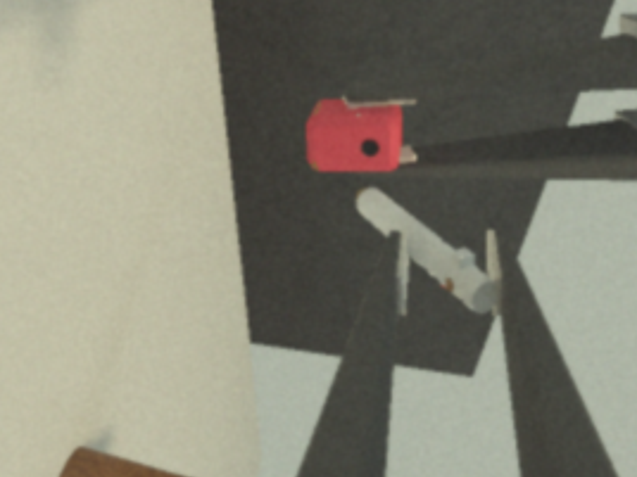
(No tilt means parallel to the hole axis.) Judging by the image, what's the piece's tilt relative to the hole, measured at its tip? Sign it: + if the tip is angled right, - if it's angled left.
-31°
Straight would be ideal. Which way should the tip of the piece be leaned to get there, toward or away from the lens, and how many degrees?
Toward the lens, 10°
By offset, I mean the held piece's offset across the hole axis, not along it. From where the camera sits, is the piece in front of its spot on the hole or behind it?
behind
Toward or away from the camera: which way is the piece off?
Away from the camera
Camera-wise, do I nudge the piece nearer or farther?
nearer
